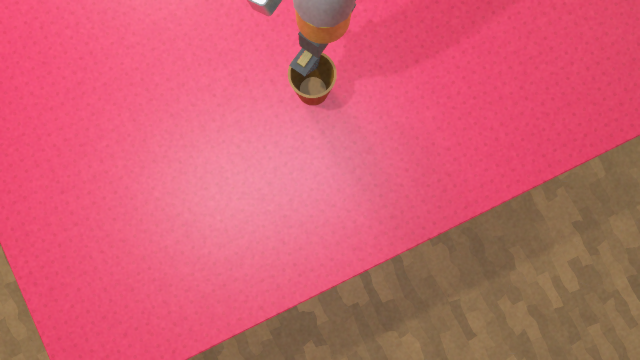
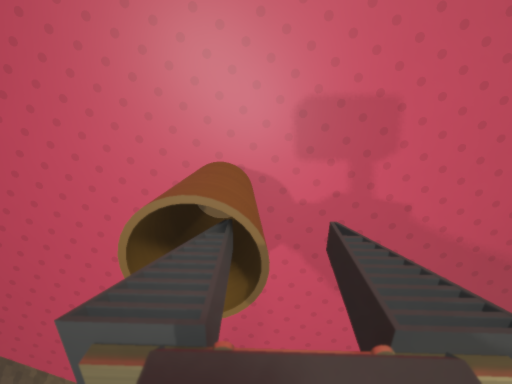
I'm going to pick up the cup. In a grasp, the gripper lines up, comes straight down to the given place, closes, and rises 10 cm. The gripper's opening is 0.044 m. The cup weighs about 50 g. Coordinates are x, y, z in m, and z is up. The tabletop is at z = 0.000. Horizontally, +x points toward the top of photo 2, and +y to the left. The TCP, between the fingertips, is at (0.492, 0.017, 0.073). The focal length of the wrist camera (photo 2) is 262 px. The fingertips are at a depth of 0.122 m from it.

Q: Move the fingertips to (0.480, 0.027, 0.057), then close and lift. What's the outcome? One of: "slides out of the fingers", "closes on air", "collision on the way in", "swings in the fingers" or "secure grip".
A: secure grip

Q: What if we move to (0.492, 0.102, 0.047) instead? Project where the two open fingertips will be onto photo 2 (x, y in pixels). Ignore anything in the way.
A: (86, 208) and (163, 209)

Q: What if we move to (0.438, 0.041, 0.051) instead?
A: (201, 290) and (271, 292)

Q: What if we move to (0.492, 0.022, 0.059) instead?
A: (226, 219) and (312, 220)

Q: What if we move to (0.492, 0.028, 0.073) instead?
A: (208, 233) and (303, 235)
